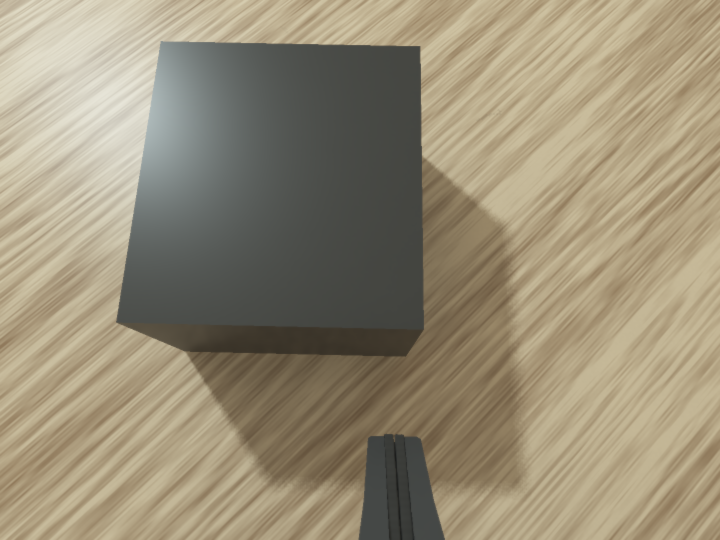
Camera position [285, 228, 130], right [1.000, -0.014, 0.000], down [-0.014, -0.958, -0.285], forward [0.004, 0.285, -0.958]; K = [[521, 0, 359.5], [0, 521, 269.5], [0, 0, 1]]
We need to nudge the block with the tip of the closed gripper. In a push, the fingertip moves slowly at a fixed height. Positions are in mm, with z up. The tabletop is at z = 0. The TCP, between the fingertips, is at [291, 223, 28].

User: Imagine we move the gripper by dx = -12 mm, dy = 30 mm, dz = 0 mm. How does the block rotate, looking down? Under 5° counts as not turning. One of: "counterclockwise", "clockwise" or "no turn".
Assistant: no turn
